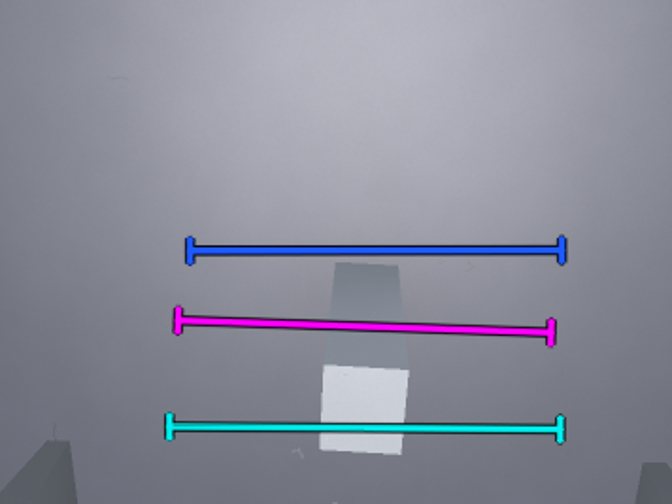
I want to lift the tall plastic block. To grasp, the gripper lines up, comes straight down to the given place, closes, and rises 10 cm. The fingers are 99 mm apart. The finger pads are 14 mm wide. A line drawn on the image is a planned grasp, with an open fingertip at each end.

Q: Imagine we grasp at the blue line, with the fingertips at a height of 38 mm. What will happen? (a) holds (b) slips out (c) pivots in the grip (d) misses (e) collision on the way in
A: d
